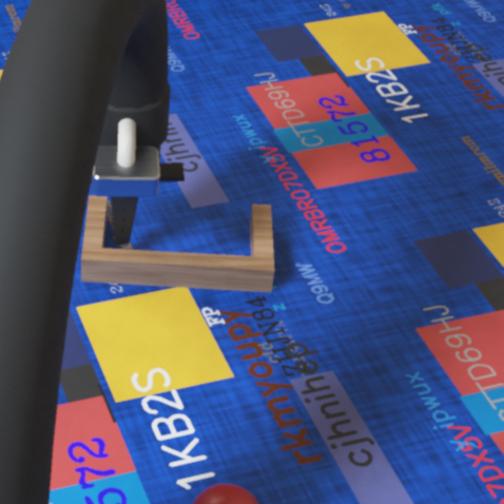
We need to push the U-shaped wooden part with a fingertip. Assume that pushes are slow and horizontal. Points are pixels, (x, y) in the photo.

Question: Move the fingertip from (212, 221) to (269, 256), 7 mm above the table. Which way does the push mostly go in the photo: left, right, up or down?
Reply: right

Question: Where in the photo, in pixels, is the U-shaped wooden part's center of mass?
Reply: (177, 253)

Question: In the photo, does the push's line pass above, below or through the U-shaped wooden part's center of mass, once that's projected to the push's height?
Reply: Above it

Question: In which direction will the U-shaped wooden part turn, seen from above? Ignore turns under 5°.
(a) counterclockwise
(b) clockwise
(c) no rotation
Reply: b
